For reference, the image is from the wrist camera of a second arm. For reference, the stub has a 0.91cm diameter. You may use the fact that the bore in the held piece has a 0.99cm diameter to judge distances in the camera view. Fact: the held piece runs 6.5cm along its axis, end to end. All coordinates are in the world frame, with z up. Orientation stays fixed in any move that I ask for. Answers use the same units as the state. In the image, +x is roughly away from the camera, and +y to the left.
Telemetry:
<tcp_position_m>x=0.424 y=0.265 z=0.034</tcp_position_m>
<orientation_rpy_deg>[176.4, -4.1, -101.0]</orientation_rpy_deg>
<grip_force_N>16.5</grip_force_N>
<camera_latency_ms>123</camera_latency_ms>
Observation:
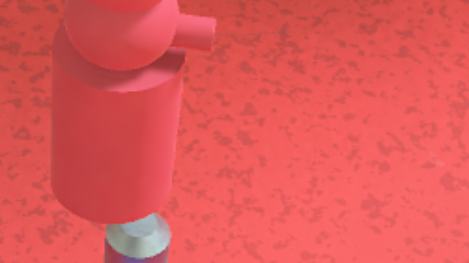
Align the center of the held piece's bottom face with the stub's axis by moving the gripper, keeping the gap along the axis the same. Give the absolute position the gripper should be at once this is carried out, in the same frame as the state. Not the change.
x=0.424 y=0.261 z=0.034
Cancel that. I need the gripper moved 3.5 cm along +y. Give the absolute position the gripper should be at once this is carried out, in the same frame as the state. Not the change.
x=0.424 y=0.300 z=0.034
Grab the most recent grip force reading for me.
16.5 N
